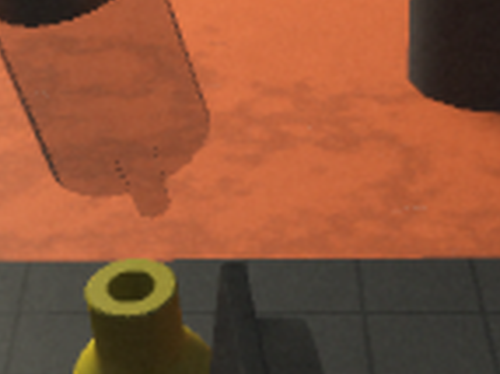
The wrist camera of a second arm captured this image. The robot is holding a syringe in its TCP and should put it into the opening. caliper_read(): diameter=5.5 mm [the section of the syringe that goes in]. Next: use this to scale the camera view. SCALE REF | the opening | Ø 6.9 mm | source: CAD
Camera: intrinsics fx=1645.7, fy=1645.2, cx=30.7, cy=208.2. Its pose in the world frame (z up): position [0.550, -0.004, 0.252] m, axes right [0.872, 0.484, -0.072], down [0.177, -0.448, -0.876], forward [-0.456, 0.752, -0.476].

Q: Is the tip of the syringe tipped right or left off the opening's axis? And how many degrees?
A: 11° right

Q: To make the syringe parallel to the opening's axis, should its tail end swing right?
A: yes

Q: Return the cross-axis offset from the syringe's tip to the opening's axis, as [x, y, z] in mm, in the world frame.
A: [-3.3, -3.9, -0.7]

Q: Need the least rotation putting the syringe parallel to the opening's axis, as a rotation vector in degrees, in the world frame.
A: [-6, 9, 2]

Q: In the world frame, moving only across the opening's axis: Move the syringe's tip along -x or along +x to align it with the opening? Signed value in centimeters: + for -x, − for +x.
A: 0.3

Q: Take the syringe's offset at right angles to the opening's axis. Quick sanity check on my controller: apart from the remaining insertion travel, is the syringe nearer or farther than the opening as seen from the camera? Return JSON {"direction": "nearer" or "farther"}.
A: {"direction": "farther"}

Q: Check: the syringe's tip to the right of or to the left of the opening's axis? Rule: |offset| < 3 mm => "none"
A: right

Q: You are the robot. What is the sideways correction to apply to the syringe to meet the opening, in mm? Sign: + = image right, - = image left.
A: -5 mm

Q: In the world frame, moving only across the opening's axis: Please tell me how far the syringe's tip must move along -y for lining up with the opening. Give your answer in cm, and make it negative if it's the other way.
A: 0.4

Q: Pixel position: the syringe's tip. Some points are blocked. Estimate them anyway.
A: (154, 206)

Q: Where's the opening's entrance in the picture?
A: (130, 286)

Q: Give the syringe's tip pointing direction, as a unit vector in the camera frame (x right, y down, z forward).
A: [0.33, 0.74, 0.59]

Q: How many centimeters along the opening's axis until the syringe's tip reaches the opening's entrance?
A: 1.2 cm

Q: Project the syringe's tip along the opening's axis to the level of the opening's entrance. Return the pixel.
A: (164, 273)

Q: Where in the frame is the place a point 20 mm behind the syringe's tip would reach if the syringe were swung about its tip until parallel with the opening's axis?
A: (137, 82)

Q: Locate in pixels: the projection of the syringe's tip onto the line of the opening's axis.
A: (120, 219)

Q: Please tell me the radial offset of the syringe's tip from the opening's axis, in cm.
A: 0.5
